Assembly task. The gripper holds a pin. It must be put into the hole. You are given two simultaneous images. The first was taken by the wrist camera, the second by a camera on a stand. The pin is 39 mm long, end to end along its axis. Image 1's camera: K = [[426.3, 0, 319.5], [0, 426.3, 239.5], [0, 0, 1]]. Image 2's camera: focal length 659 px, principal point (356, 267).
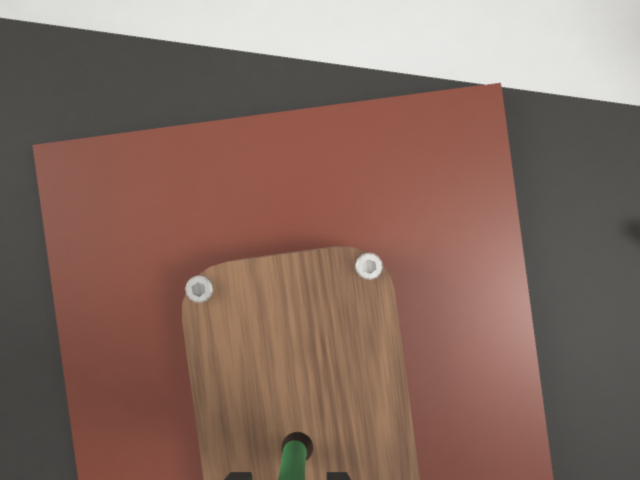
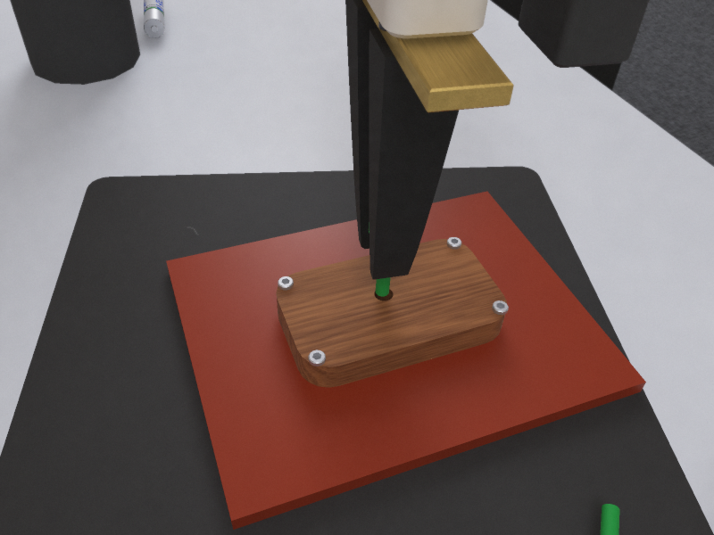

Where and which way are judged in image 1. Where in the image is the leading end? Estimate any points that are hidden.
(294, 452)

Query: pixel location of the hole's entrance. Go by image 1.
(297, 447)

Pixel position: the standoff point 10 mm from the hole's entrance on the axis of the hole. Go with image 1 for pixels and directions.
(295, 470)

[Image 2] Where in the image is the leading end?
(382, 291)

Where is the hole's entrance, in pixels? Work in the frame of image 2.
(383, 294)

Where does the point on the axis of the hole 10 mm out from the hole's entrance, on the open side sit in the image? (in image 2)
(385, 276)

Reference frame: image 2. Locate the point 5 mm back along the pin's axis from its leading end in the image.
(383, 282)

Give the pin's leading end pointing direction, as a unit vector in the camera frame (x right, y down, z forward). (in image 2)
[-0.04, 0.72, 0.69]

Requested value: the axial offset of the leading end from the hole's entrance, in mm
1.0 mm

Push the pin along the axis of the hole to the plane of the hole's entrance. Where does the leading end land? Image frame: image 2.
(382, 293)

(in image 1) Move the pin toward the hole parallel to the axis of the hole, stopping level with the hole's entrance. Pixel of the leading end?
(294, 450)
